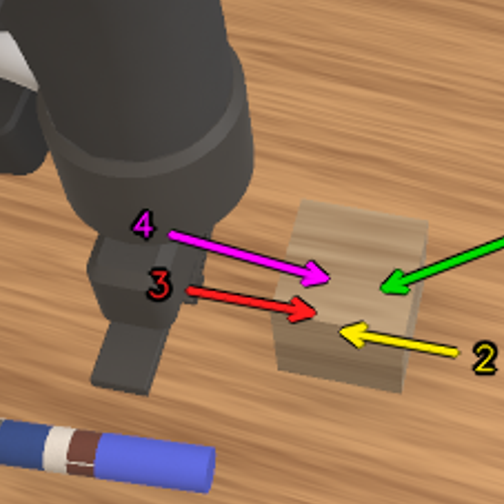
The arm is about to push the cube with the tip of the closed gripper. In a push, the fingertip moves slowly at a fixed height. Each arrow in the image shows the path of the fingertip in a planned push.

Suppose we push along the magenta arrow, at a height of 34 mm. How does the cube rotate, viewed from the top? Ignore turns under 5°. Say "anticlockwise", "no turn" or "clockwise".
no turn
